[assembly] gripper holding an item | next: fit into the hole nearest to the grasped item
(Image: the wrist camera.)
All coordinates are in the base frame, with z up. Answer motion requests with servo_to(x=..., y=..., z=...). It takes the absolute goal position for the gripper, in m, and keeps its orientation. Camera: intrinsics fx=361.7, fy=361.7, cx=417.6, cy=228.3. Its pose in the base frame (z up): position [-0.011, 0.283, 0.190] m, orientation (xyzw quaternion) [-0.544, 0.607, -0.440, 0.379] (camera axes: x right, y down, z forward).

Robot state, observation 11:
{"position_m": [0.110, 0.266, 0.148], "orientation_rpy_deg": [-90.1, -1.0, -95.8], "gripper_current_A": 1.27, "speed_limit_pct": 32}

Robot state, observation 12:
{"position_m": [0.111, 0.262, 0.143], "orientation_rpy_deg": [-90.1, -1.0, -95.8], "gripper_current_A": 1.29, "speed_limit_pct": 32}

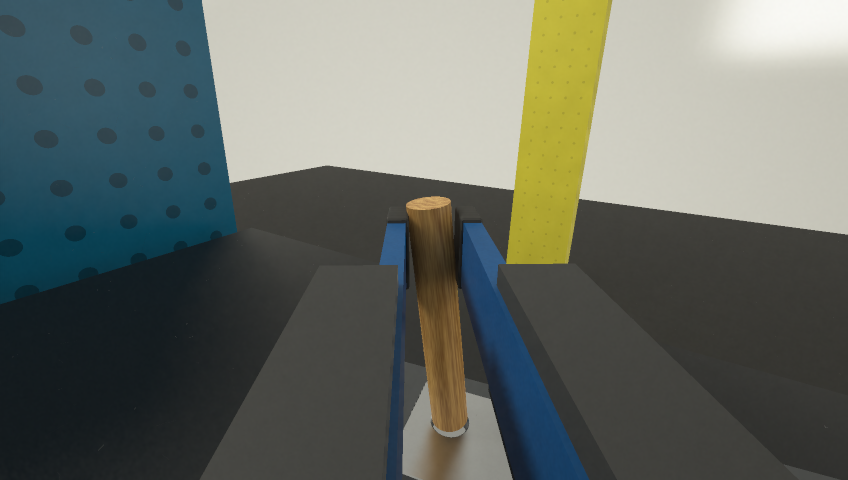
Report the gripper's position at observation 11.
[0.110, 0.266, 0.148]

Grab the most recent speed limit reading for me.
32%

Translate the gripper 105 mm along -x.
servo_to(x=0.006, y=0.262, z=0.143)

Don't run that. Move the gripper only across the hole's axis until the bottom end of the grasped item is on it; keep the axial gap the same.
servo_to(x=0.111, y=0.262, z=0.143)
